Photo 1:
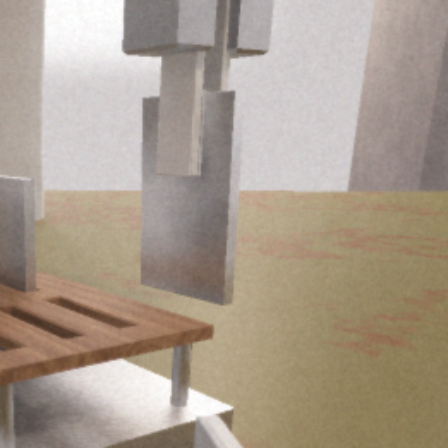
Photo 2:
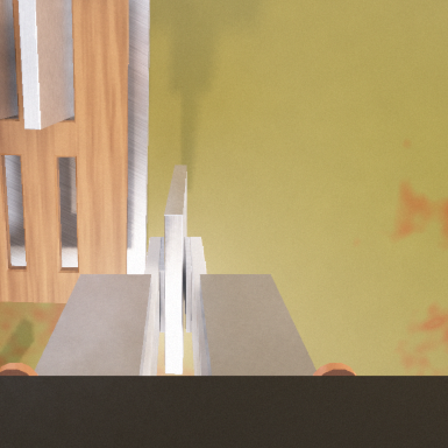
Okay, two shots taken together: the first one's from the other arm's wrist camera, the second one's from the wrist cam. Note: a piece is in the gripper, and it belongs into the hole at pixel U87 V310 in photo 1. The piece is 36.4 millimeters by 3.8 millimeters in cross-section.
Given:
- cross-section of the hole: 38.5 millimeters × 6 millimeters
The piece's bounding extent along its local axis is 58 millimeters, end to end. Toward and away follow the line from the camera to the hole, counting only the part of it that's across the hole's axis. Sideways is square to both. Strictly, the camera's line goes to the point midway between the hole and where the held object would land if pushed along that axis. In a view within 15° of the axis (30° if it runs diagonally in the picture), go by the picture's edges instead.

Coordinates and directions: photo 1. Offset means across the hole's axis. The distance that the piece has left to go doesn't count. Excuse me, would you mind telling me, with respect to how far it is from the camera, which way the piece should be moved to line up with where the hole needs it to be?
Nearer the camera
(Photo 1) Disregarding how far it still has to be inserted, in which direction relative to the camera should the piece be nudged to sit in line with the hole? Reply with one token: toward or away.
toward
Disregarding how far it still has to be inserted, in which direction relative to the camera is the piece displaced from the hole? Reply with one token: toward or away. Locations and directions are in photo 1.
away
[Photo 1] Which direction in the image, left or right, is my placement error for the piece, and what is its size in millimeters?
Right, 28.6 mm
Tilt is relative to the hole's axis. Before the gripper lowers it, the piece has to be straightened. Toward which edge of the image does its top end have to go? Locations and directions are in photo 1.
Right
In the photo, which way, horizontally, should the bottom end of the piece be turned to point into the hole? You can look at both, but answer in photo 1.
Left
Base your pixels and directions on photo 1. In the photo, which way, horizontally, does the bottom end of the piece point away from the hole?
Right
